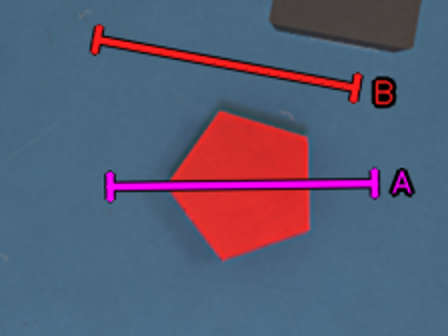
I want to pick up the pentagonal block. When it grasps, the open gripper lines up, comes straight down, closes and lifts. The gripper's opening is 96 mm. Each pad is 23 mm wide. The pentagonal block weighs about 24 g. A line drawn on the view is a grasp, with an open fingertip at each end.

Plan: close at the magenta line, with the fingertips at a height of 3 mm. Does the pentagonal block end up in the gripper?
Yes
